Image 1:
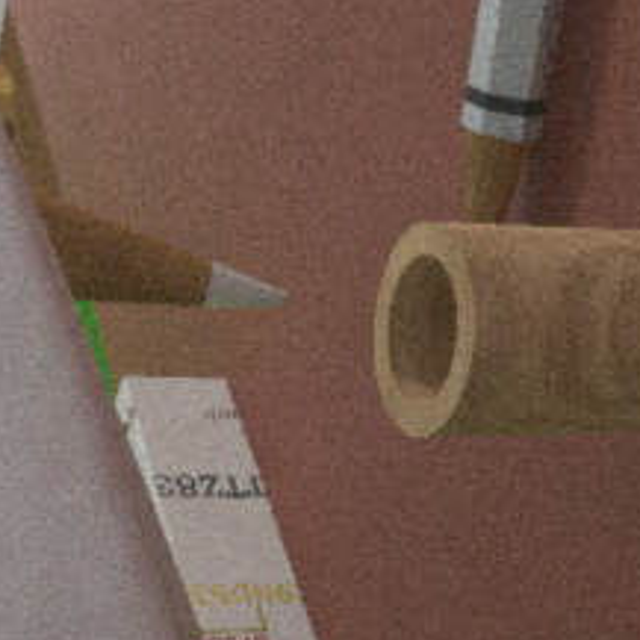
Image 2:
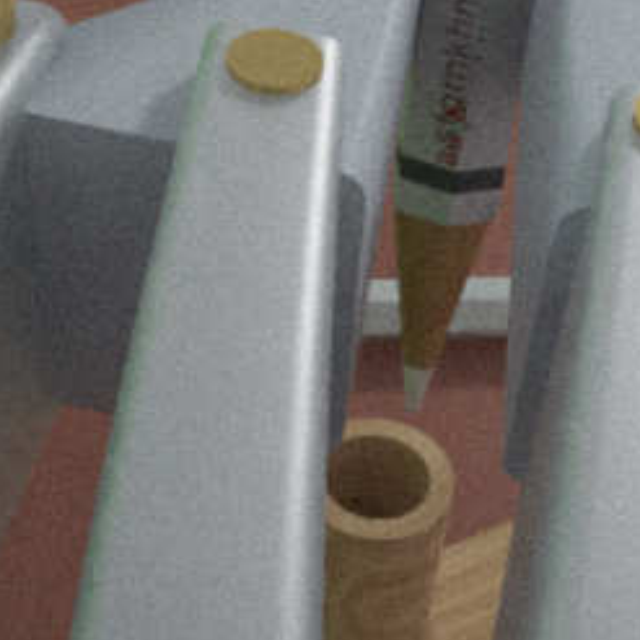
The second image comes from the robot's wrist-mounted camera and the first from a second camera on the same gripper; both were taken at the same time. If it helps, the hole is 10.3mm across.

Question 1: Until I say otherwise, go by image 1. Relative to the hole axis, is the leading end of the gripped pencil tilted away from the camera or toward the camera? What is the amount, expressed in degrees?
Toward, 14 deg
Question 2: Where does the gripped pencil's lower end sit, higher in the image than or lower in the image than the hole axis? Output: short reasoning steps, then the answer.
Leading end at (283, 300), hole at (421, 329)
Gap along the axis ≈ 11.3 mm
Pushed straight in, it lands at (433, 304)
Its miss has a component of 25.5 px up in the image
Scale that way ≈ 14.87 px/mm
Offset = 25.5 / 14.87 = 1.7 mm
Answer: Higher
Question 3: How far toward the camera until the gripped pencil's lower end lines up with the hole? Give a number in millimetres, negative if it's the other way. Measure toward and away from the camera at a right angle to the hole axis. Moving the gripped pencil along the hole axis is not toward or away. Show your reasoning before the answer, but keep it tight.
Image 1: leading end at (283, 300), hole at (421, 329)
Image 2: leading end at (411, 409), hole at (376, 476)
Let g be the gap along the axis, d the offset away from image 1's camera, and s the offset downward in image 1
s ≈ -1.7 mm
In image 1 it looks 9.1 mm out along the axis: 0.88 g + 0.48 d = 9.1
In image 2 it looks 2.4 mm across the axis (right is positive): -0.55 d - 0.84 s = 2.4
Solving: g = 11.3 mm, d = -1.8 mm
Answer: -1.8
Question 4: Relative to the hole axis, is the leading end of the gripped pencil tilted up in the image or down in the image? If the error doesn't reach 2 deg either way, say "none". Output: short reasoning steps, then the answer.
Leading end at (283, 300)
10 mm back along its center line: (135, 268)
If it were straight, that would be at (138, 294)
The difference has a component of 26.5 px up in the image
At about 15.72 px/mm, that's 26.5 / 15.72 = 1.7 mm
Its rear end leans asin(1.7 / 10) = 10° that way, so its leading end points down in the image
Answer: Down
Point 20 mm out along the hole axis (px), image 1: (147, 321)
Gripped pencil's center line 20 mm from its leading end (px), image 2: (442, 208)
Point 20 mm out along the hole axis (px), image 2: (393, 336)
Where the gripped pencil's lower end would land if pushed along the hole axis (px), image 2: (401, 483)
